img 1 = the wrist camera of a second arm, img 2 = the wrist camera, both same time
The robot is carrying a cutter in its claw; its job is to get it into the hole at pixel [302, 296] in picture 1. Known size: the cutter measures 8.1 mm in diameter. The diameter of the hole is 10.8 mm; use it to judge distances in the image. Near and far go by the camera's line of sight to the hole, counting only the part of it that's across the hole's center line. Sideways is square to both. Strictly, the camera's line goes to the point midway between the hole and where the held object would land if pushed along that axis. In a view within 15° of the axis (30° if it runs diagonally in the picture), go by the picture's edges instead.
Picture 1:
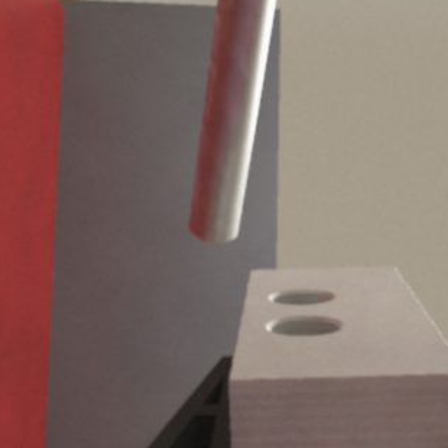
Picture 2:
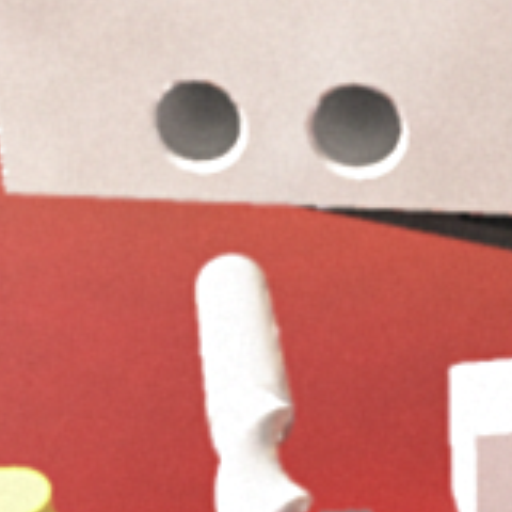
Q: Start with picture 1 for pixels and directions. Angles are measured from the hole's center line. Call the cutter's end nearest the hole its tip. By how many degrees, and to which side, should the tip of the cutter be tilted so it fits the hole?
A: 10.7° to the right

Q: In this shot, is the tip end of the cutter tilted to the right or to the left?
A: It's tilted to the left.

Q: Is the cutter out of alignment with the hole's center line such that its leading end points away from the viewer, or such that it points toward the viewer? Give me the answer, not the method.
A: away

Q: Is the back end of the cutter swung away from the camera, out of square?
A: No

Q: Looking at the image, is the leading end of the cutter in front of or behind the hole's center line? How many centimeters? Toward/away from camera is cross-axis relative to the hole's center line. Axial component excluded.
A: in front, 0.54 cm

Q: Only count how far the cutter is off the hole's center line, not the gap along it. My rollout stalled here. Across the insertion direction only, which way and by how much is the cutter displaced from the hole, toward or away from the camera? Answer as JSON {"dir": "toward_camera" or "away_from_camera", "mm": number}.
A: {"dir": "toward_camera", "mm": 5.4}
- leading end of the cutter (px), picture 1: [212, 234]
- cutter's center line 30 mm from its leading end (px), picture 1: [238, 52]
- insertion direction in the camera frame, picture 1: [0.01, 0.97, 0.23]
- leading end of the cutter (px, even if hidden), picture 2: [232, 287]
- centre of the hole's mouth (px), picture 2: [197, 125]
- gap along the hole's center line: 1.23 cm
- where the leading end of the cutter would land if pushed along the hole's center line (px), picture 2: [253, 237]
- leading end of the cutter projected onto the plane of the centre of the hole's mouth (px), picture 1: [215, 307]

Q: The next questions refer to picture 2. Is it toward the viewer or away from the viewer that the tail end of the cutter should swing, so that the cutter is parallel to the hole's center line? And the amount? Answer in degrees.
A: away, 17.5°

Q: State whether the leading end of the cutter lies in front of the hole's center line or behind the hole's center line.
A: behind
